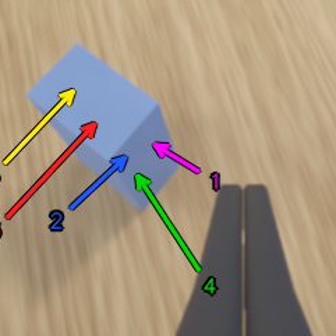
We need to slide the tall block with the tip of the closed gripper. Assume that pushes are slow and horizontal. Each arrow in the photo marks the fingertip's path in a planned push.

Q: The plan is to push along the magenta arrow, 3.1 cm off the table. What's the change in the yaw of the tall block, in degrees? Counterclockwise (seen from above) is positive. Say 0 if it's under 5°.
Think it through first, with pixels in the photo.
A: The push goes from (198, 171) to (155, 145).
In the photo, it goes mostly left.
The center of mass is at (112, 135). Projected to the push's height, it's at (117, 143).
The push's line passes above the center of mass.
Pushing left, above the center of mass, turns it counterclockwise.
Answer: 10
